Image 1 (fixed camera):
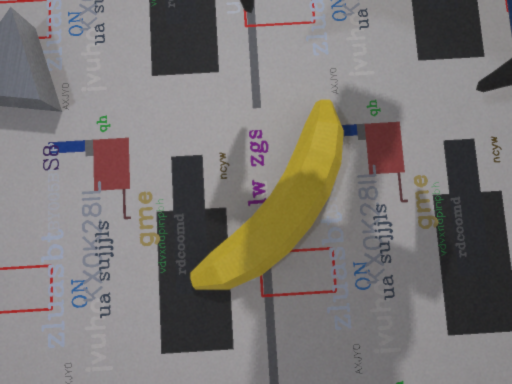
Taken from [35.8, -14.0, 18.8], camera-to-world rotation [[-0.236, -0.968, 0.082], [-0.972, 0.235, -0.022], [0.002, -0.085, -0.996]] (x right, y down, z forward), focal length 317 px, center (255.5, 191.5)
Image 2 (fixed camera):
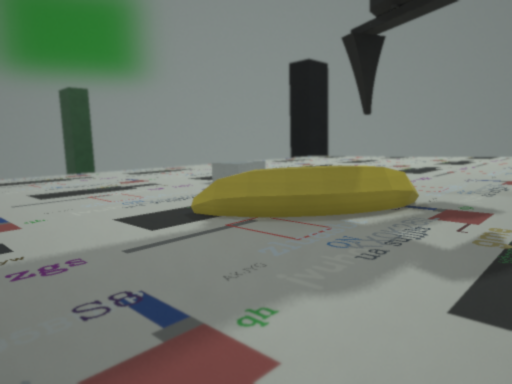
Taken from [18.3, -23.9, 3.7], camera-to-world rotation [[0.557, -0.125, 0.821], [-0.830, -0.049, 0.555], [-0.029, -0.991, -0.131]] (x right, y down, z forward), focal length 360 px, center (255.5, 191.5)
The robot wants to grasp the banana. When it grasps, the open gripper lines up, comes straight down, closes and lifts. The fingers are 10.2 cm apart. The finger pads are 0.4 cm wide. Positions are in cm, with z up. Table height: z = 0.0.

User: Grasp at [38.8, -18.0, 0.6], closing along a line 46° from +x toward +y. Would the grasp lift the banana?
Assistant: Yes
